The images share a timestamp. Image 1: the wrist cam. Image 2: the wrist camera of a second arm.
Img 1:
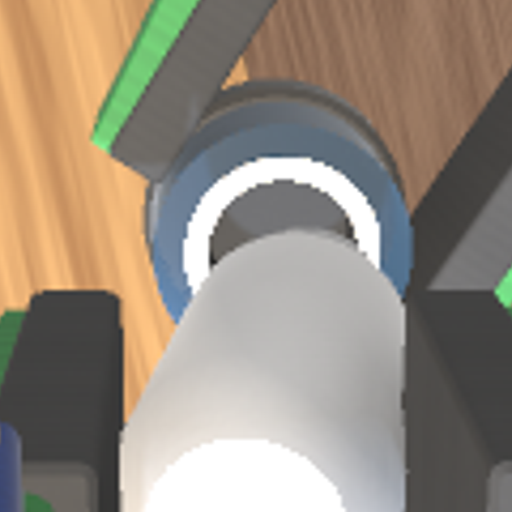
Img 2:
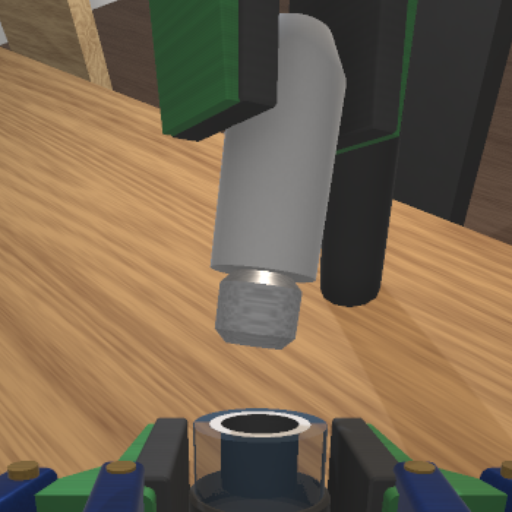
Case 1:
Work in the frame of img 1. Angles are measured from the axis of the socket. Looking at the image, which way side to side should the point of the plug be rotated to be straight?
Left

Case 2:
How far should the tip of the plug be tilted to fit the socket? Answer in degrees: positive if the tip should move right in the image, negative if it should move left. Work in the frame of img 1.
-8°

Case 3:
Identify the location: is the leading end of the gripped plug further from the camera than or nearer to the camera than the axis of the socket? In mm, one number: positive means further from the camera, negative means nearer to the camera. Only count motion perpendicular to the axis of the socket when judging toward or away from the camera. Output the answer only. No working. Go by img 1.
1.0

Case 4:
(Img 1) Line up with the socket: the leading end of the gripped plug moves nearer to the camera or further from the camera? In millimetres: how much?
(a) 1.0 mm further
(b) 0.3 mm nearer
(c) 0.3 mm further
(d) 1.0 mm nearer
d
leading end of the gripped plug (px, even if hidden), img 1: (307, 301)
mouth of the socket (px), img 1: (282, 254)
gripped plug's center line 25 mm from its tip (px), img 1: (285, 384)
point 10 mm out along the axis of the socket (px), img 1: (288, 279)
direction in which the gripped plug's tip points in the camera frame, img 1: [0.13, -0.36, 0.92]
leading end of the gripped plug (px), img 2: (253, 345)
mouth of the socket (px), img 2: (259, 423)
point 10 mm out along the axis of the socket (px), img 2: (260, 376)
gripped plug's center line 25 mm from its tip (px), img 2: (270, 214)
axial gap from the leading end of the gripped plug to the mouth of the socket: 16.4 mm
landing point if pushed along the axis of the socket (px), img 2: (252, 423)
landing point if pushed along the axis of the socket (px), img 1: (296, 259)
